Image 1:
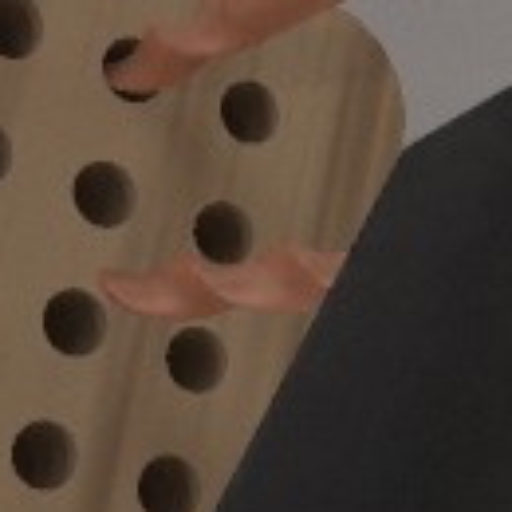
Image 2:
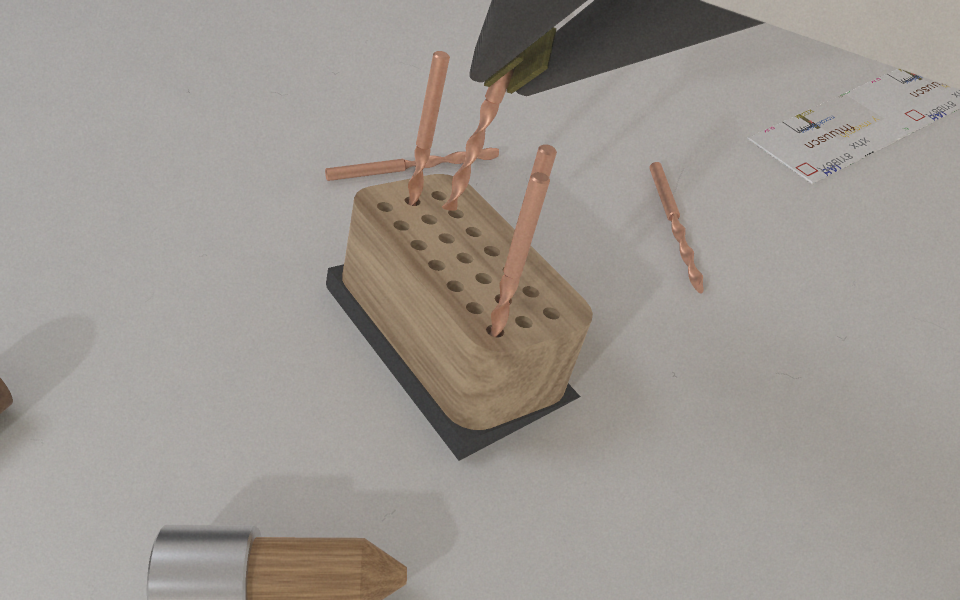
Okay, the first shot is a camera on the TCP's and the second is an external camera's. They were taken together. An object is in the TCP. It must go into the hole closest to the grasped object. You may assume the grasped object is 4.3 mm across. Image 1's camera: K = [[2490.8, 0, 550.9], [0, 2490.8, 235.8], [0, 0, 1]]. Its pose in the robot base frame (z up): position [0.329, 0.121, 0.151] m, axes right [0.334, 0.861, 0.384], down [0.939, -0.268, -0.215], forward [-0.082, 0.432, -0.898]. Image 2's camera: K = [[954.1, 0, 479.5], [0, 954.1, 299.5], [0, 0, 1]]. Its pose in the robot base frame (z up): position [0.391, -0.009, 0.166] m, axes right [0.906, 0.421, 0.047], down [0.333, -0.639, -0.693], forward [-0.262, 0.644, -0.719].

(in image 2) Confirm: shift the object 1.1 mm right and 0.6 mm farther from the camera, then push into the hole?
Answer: Not yet. Swing the object's rear end 8 deg left, pivoting on its leading end. Then make that move, and slide it straight in.
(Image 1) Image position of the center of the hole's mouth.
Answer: [75, 322]
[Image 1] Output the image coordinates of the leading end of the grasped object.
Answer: [122, 291]
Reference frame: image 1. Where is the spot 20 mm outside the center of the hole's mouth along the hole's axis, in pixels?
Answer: [210, 277]
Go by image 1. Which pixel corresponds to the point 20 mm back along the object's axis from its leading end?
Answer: [303, 274]
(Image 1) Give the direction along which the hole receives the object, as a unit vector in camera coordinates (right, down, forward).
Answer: [-0.55, 0.16, 0.82]
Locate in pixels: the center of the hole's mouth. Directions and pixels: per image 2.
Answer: [446, 238]
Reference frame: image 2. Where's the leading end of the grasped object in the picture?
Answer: [449, 208]
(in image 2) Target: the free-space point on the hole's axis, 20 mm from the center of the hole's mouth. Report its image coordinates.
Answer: [461, 176]
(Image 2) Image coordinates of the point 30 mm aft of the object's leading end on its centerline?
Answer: [488, 110]
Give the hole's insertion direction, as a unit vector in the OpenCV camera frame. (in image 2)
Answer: [-0.21, 0.75, 0.63]
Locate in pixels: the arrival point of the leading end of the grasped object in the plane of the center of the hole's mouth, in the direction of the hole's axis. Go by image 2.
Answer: [442, 238]
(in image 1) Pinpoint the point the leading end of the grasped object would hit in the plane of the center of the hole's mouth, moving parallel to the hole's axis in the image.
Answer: [59, 313]
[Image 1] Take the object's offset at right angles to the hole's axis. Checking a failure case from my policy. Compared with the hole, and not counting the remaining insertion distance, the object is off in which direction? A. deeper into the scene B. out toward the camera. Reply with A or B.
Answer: B
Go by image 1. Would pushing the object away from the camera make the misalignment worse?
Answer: No
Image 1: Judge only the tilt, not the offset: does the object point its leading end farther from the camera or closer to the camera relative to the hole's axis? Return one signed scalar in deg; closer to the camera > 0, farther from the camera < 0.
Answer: +4
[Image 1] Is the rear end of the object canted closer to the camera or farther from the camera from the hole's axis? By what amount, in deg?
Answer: farther, 4 deg
